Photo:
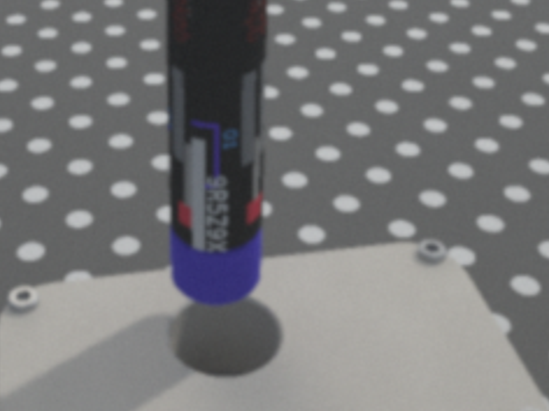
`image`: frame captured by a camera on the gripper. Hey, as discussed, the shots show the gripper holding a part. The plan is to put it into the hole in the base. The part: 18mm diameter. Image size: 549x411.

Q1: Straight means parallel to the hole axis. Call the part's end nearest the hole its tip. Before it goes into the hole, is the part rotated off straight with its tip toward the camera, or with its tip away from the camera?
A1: It's rotated with its tip away from the camera.
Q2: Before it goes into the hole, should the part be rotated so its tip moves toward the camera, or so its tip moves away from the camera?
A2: It should be rotated so its tip moves toward the camera.
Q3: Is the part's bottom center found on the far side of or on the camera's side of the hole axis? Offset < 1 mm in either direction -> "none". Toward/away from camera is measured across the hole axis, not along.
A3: Far side
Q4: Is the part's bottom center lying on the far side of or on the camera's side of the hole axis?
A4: Far side
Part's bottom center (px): [215, 275]
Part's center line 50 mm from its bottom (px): [216, 61]
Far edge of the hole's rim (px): [224, 294]
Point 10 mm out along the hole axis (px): [225, 291]
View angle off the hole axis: 48°
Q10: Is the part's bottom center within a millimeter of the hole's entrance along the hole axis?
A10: No
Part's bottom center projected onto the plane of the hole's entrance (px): [215, 318]
